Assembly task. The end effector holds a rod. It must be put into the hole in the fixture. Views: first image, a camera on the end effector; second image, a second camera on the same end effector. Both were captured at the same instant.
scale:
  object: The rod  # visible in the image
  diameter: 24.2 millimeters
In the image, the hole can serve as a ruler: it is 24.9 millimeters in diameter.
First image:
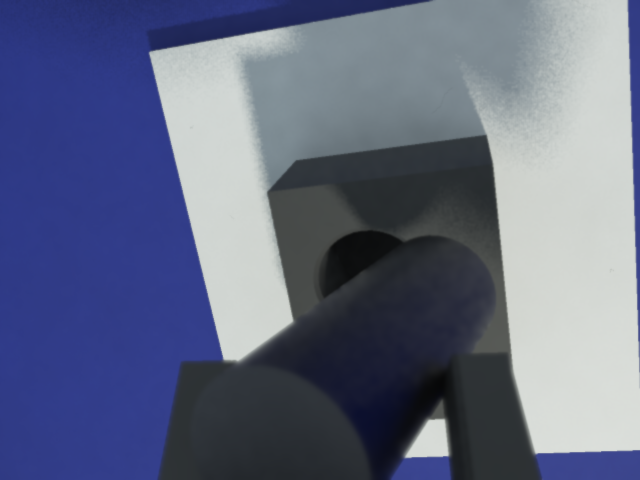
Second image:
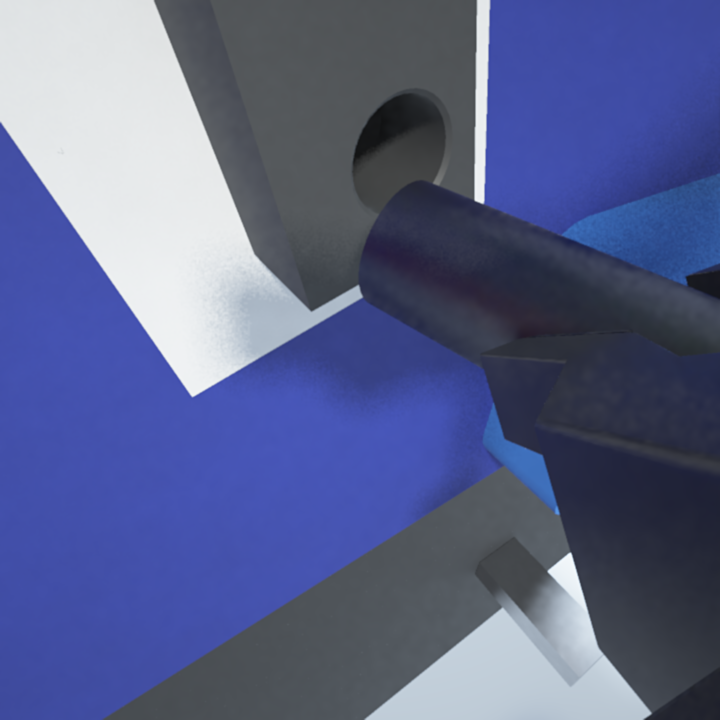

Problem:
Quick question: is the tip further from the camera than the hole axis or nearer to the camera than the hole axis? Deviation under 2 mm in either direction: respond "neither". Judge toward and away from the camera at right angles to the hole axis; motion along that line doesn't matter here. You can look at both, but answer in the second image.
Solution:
Nearer

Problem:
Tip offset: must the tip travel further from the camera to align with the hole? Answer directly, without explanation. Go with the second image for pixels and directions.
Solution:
Yes

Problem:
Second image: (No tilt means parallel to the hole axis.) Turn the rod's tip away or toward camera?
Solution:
away

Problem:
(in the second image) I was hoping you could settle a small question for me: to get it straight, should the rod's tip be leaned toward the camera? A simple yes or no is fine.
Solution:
No
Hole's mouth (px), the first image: [370, 282]
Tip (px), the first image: [435, 294]
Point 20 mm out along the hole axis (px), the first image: [359, 320]
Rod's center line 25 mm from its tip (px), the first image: [392, 339]
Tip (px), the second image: [401, 246]
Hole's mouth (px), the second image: [404, 159]
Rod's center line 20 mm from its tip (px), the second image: [496, 292]
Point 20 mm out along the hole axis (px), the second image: [469, 192]
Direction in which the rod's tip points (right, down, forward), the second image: [-0.76, -0.49, 0.43]
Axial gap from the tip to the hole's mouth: 19.1 mm
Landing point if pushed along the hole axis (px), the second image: [345, 208]
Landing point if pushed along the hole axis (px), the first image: [437, 259]

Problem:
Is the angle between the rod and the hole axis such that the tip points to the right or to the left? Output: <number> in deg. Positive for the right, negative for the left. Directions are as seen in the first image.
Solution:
16
